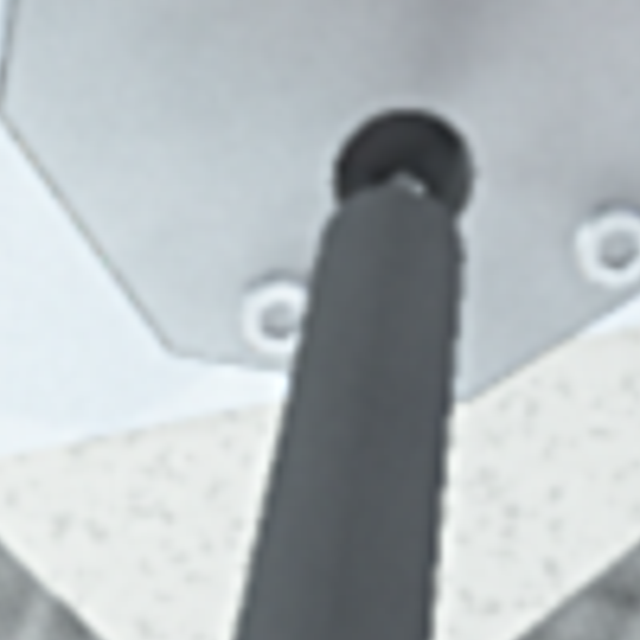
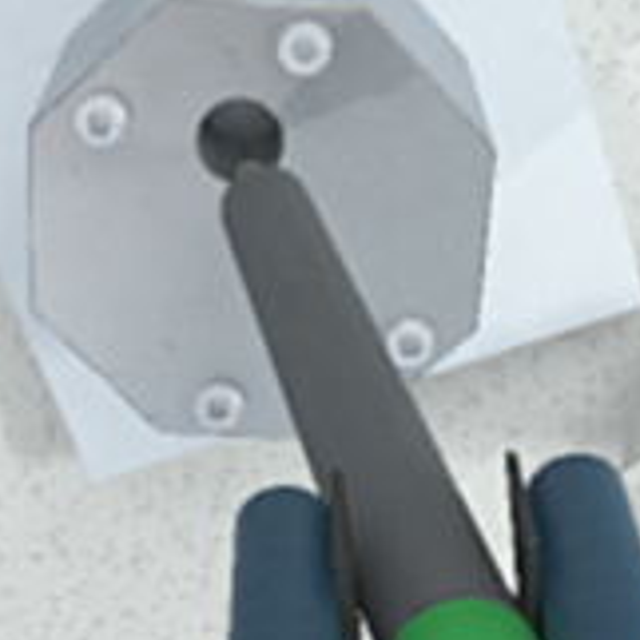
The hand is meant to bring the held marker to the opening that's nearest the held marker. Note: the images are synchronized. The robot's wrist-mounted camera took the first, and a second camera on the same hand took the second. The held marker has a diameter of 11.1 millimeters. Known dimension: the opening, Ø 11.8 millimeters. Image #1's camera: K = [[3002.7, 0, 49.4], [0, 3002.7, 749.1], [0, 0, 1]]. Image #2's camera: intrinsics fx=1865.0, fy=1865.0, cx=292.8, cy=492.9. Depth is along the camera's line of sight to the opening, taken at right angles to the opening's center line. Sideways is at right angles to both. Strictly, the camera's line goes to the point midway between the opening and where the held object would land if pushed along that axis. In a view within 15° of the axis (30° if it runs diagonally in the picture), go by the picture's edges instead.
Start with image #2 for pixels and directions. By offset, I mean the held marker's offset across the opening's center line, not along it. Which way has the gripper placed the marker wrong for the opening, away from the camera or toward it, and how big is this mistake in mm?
Away from the camera, 1 mm.

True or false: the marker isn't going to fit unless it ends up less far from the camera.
True

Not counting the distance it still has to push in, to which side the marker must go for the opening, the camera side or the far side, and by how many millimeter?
To the camera side, 1 mm.

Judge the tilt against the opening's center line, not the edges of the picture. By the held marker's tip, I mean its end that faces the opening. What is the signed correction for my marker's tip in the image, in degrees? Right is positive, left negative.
8.3°

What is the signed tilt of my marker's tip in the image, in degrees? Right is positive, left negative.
-8.3°

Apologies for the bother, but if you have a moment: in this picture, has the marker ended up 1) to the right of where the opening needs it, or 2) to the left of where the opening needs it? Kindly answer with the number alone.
1

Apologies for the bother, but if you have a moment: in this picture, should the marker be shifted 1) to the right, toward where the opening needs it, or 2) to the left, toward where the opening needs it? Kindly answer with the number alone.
2

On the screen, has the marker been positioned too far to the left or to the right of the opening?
It has been positioned too far to the right.

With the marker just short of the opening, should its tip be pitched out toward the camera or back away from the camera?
Out toward the camera

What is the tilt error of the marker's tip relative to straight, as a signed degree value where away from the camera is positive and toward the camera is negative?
+1.7°

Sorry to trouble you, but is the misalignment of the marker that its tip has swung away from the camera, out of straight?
Yes
